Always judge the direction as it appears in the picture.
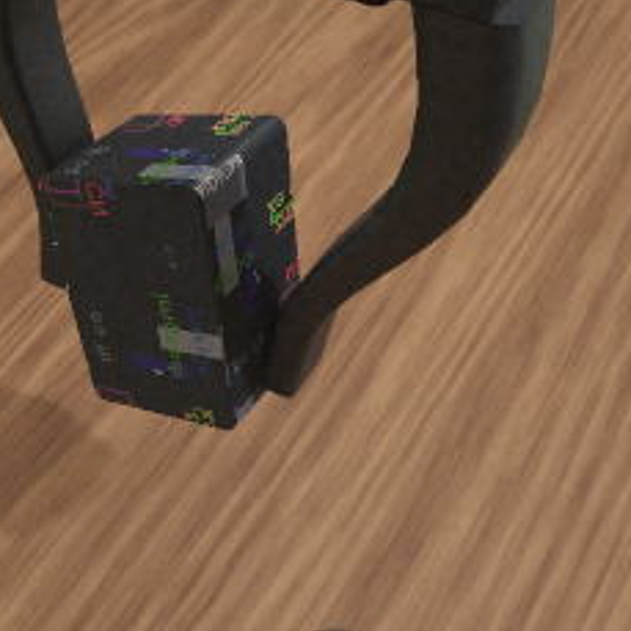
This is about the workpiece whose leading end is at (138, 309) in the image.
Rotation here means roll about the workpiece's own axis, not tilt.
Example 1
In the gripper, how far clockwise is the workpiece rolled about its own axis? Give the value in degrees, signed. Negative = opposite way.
-20
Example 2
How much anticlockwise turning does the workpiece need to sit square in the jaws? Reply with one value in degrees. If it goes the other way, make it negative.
-20
